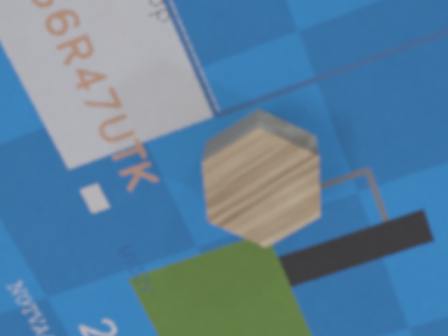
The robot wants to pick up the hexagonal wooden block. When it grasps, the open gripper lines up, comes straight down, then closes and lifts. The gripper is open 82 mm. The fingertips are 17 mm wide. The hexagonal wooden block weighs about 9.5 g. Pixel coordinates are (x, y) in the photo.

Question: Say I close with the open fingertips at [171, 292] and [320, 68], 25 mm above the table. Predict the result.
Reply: The fingers miss it, and close on air.
